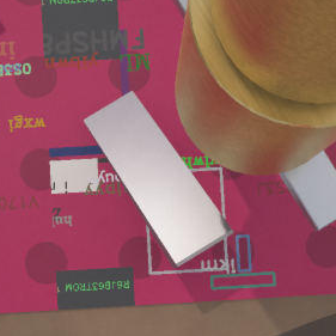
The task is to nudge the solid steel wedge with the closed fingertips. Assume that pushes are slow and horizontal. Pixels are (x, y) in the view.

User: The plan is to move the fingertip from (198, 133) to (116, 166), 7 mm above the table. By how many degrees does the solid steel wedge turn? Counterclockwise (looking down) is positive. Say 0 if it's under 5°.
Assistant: 37
